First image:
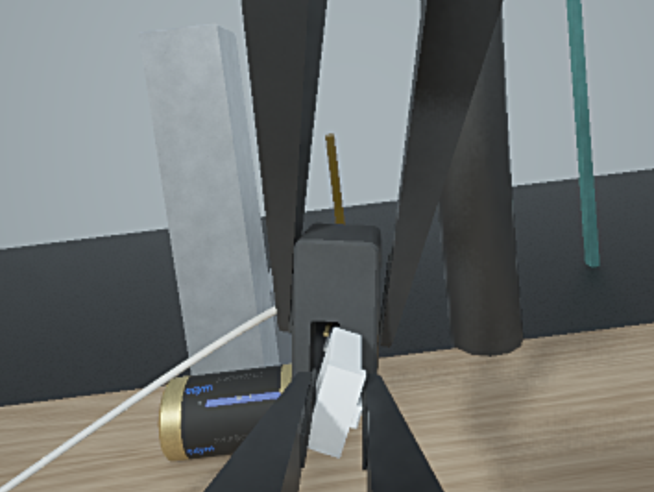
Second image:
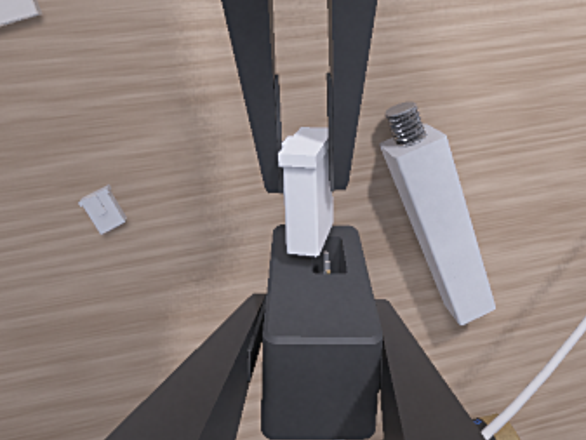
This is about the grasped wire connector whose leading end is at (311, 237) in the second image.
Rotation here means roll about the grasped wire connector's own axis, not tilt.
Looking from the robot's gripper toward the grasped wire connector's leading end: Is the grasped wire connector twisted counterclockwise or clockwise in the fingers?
Clockwise
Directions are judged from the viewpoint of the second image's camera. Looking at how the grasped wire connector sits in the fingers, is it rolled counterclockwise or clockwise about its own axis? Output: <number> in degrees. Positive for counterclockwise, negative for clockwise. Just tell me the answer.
-16
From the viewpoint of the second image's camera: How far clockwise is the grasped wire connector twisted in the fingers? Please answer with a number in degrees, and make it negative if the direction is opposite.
+16
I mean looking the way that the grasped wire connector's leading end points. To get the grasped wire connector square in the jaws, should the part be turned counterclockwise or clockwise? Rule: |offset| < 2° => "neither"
Counterclockwise
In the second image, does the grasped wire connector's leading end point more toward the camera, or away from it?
Away
